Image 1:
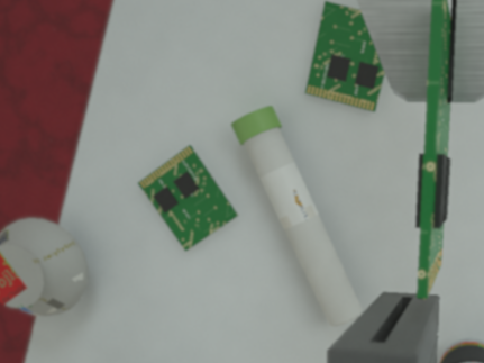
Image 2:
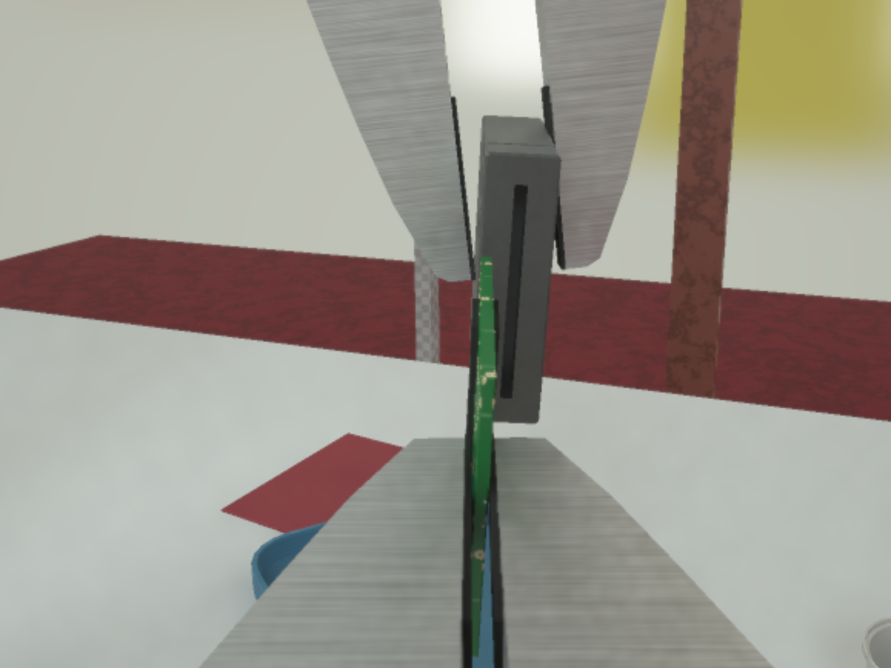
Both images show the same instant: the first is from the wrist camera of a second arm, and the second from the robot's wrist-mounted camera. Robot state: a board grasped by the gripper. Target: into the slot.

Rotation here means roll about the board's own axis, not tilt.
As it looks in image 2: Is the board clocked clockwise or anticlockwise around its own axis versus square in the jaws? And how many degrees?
3° clockwise
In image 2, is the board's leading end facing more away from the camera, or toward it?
Away
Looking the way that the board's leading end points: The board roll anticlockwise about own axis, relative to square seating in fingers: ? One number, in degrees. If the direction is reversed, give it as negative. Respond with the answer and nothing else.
-3
